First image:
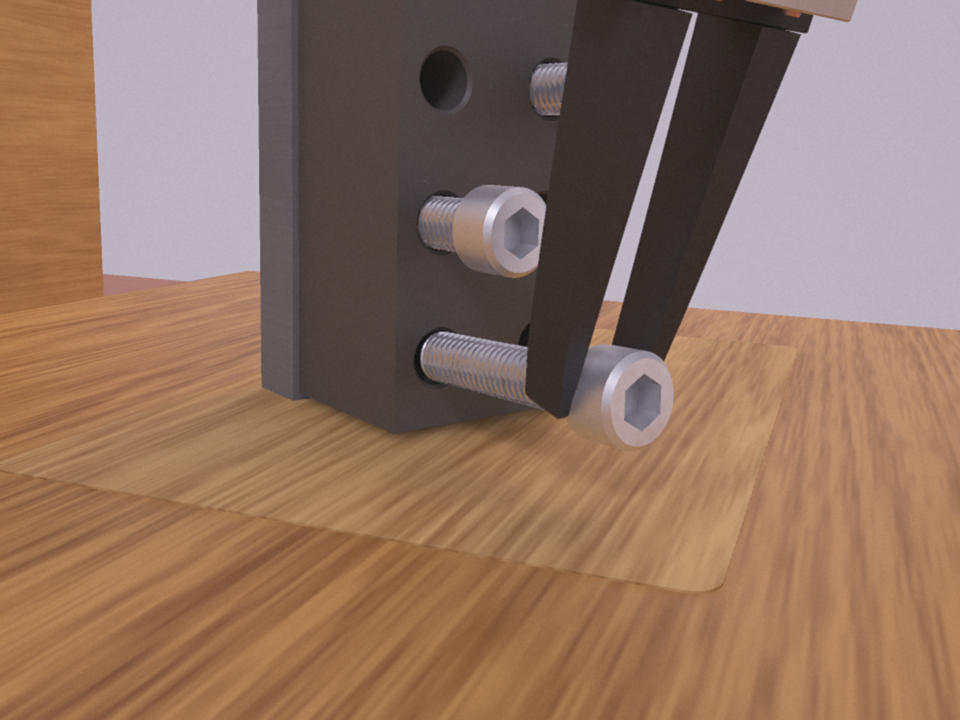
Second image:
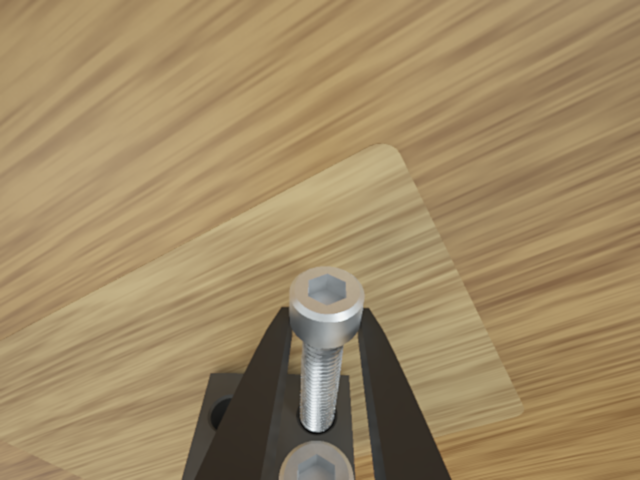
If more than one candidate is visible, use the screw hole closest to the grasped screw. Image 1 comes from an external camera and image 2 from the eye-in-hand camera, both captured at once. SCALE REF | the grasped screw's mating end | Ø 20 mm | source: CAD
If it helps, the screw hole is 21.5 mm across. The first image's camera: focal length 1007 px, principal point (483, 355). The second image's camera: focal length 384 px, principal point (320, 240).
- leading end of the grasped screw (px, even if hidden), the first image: (440, 356)
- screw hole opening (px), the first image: (439, 358)
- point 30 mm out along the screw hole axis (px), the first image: (488, 373)
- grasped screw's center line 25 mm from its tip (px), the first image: (479, 365)
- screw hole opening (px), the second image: (316, 414)
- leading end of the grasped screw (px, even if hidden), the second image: (317, 415)
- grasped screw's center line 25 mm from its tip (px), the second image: (318, 393)
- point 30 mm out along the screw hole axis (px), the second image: (317, 385)
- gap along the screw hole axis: 1 mm
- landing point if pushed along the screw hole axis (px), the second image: (317, 416)
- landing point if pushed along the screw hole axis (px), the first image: (439, 356)
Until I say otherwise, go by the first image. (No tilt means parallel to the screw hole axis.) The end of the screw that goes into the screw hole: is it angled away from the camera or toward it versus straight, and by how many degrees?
Away from the camera, 2°
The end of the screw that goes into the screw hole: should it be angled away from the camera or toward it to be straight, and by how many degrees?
Toward the camera, 2°
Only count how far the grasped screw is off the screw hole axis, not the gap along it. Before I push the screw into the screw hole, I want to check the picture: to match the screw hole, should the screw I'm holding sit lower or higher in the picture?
lower
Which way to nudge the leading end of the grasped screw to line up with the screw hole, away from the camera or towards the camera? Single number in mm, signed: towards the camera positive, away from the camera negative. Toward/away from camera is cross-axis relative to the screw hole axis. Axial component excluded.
0
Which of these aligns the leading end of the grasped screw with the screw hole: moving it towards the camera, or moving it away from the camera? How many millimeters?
0 mm
